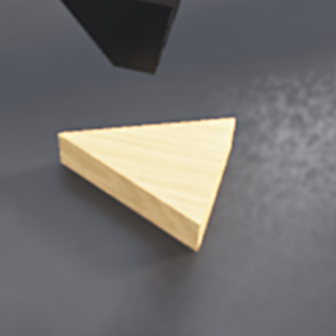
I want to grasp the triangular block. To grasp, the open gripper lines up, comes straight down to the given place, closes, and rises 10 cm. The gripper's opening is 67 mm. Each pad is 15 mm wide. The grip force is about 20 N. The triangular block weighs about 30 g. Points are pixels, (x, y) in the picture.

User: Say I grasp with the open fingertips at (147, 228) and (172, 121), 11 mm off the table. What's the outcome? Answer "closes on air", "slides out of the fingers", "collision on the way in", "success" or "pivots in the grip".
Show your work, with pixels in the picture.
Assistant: Way in: clear.
The fingers overlap it by 8 mm from their tips.
Width at the pads: 50 mm
Once gripped, the pads press on it about 25° from head-on.
Weight: about 30 g
Center of mass: (162, 171), 1 mm horizontally from the middle of where it's gripped
The pads can hold that.
Answer: success
